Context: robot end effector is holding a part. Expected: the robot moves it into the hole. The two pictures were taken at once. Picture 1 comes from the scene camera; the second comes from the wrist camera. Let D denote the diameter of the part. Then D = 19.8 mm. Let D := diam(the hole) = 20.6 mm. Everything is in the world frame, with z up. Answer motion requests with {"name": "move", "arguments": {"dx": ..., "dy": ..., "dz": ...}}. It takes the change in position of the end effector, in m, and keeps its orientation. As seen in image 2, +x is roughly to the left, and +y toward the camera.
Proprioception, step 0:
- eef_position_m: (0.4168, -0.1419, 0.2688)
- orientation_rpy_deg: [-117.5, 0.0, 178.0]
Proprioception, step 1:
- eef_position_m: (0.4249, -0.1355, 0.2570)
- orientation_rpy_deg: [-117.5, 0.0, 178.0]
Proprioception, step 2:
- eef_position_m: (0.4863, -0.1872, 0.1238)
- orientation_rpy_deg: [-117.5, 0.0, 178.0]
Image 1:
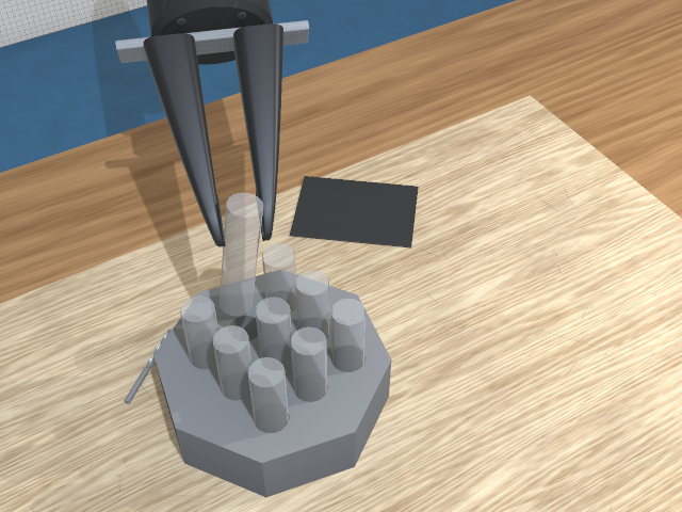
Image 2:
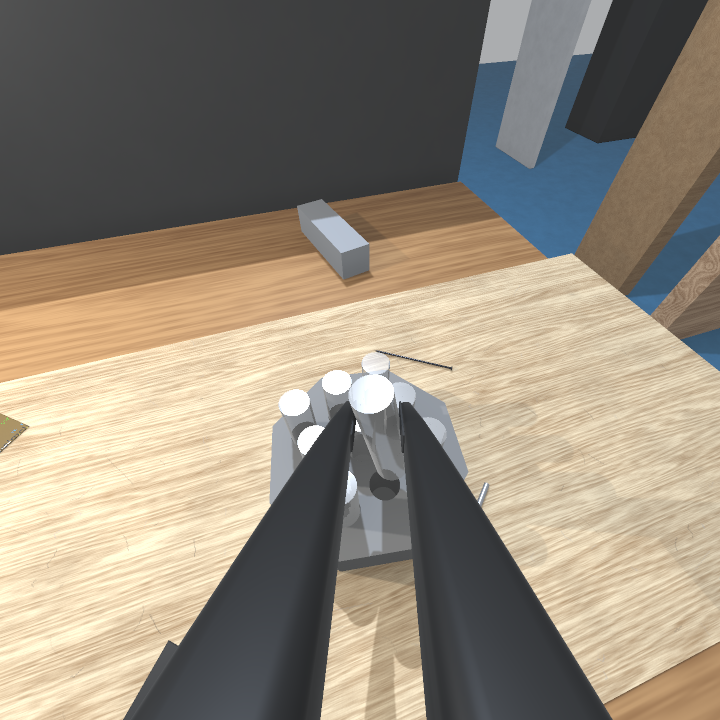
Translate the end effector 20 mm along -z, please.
{"name": "move", "arguments": {"dx": 0.0000, "dy": 0.0000, "dz": -0.0200}}
